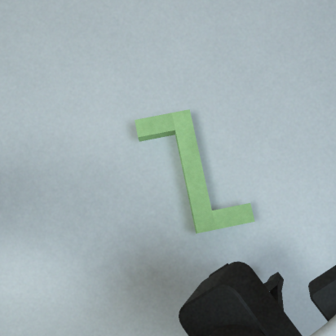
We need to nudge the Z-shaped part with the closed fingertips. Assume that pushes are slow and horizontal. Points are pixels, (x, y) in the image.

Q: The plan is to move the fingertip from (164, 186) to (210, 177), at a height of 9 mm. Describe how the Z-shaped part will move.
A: It slides, and turns counterclockwise by about 20° (seen from above).
